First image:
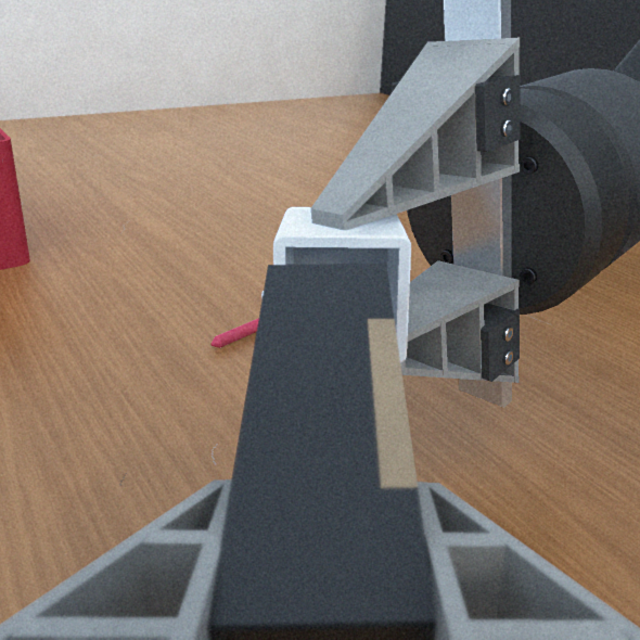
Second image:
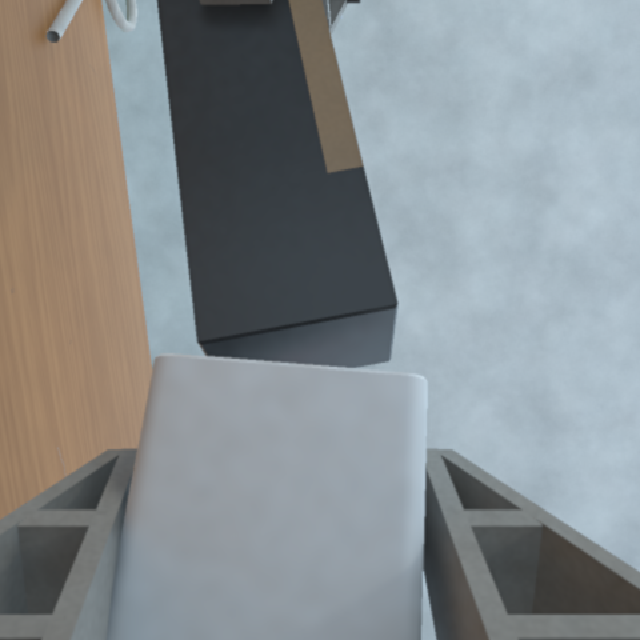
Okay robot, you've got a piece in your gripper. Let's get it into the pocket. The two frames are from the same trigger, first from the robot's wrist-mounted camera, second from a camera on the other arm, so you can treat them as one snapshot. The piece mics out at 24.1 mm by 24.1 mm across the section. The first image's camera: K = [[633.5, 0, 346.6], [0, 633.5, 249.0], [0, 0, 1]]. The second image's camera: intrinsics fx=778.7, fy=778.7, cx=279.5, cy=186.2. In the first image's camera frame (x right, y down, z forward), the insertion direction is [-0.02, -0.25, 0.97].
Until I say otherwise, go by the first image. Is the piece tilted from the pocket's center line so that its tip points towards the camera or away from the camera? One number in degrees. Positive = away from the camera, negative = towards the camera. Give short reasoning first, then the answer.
If it were straight, the piece would be seen about 20° from end-on
It's seen about 36° from end-on
Its back end leans 36 - 20 = 16° away from the camera, so its tip points towards the camera
Answer: -16
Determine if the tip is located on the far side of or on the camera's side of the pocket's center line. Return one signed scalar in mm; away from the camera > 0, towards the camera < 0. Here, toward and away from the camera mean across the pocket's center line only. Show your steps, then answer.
The first image: tip at (328, 311), pocket at (341, 301)
The second image: tip at (304, 354), pocket at (298, 394)
Let g be the gap along the axis, d the offset away from the first image's camera, and s the offset to the right in the first image
s ≈ -2.9 mm
In the first image it looks 1.9 mm out along the axis: 0.33 g + 0.95 d + 0.03 s = 1.9
In the second image it looks 5.1 mm out along the axis: 0.98 g - 0.02 d + 0.21 s = 5.1
Solving: g = 5.8 mm, d = 0.1 mm
Answer: 0.1
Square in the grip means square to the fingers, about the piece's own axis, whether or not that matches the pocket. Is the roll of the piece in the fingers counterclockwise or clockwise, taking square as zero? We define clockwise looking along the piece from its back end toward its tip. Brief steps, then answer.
Across its tip, its midline runs from (271, 311) to (384, 310)
Square in the fingers, that would run from (271, 310) to (384, 311)
So it's rolled about 2° counterclockwise
Answer: counterclockwise
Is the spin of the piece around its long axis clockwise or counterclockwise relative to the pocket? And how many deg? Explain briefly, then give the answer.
Across its tip, its midline runs from (271, 311) to (384, 310)
Matched to the pocket, that would run from (271, 310) to (384, 311)
So it's rolled about 1° counterclockwise
Answer: 1° counterclockwise
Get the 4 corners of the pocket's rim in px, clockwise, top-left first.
(285, 246), (399, 248), (395, 354), (286, 353)
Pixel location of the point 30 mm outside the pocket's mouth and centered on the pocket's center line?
(343, 357)
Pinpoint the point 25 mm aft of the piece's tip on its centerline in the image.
(327, 392)
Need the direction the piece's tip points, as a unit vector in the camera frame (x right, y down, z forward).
[-0.02, -0.50, 0.86]
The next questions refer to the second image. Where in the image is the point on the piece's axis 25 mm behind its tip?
(273, 188)
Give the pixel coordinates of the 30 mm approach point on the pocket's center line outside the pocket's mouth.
(319, 181)
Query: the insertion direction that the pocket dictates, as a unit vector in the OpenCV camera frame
[-0.11, 0.88, -0.46]
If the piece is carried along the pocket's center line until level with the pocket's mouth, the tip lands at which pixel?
(300, 399)
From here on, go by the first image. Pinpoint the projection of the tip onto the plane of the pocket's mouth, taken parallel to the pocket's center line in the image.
(328, 302)
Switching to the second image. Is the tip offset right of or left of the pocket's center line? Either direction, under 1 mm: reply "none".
none
